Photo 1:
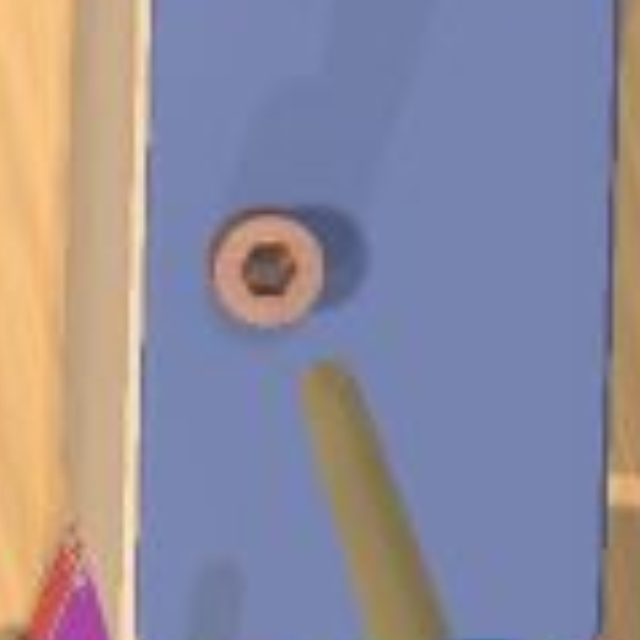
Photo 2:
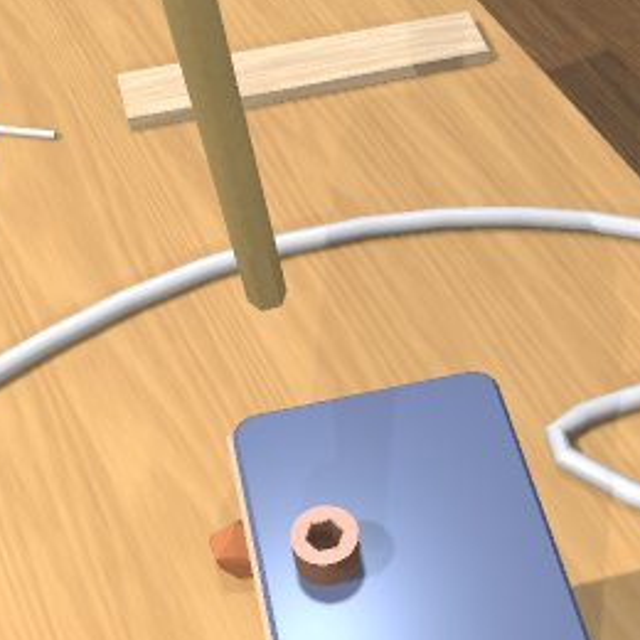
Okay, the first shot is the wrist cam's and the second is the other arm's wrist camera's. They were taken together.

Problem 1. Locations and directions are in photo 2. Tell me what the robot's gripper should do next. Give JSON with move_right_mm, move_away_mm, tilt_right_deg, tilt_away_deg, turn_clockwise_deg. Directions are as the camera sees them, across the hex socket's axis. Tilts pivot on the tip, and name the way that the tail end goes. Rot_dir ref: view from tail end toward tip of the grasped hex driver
{"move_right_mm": 2.5, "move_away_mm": 0.1, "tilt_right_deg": 3, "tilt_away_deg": 4, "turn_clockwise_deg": 3}
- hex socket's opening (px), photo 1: (269, 271)
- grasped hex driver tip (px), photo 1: (327, 385)
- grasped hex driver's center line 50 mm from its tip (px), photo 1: (395, 593)
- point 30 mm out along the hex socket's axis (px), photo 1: (314, 328)
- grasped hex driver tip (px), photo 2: (267, 297)
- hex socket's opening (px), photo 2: (324, 534)
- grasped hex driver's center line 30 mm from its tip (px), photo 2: (217, 104)
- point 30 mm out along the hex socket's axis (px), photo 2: (307, 417)
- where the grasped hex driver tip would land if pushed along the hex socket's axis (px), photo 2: (308, 538)
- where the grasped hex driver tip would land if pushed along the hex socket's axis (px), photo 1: (243, 270)
